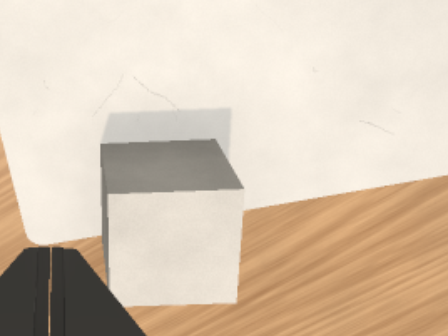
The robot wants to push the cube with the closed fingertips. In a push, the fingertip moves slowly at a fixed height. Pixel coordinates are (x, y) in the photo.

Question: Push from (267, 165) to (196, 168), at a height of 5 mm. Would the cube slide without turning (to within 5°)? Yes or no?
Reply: No
